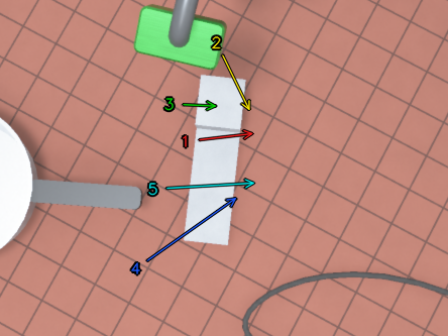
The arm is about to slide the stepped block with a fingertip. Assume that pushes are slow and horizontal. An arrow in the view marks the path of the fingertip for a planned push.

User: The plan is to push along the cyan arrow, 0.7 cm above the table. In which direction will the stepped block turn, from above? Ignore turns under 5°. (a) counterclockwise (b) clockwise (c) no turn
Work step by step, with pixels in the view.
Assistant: The push goes from (166, 188) to (253, 183).
In the view, it goes mostly right.
The center of mass is at (217, 138).
The push's line passes below the center of mass.
Pushing right, below the center of mass, turns it counterclockwise.
Answer: a
